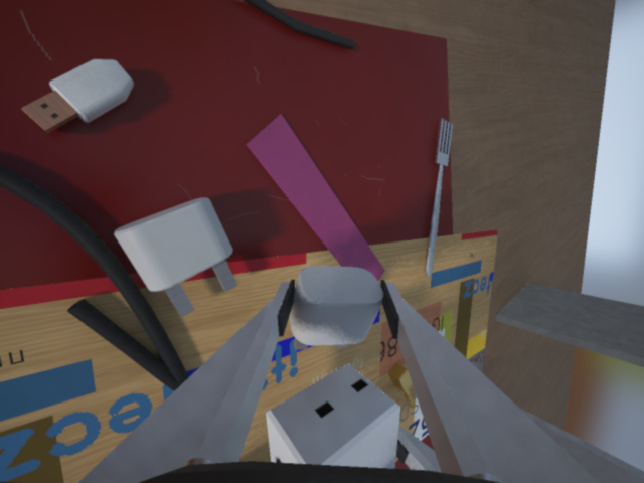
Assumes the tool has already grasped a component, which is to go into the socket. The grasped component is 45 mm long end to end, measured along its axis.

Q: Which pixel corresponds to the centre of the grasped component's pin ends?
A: (320,346)

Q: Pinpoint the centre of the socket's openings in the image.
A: (342,396)

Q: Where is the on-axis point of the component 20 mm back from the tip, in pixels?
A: (329,321)

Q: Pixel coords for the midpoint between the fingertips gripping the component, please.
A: (337,287)

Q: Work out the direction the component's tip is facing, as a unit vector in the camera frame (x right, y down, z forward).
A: [-0.21, 0.81, 0.55]

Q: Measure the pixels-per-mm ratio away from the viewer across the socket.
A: 1.8

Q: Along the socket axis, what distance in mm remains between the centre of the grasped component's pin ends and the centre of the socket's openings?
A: 13.2 mm

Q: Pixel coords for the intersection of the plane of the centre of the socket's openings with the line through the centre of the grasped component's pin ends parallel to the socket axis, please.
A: (320,366)

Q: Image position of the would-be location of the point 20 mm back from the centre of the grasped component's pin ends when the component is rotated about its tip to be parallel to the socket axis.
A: (319,312)

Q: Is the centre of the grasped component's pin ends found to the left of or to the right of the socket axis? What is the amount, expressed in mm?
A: 10.9 mm left

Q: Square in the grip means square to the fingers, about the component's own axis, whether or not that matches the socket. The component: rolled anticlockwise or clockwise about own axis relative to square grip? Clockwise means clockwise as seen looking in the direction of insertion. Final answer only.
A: anticlockwise

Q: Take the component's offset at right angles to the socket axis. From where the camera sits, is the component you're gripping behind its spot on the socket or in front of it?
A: Behind

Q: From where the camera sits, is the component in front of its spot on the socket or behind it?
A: behind

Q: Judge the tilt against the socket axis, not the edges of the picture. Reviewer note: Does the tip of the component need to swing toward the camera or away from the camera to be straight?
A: The tip needs to swing 16° toward the camera.

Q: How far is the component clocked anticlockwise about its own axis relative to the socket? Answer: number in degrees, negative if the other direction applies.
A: -24

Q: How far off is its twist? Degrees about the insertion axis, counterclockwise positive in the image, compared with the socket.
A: -24
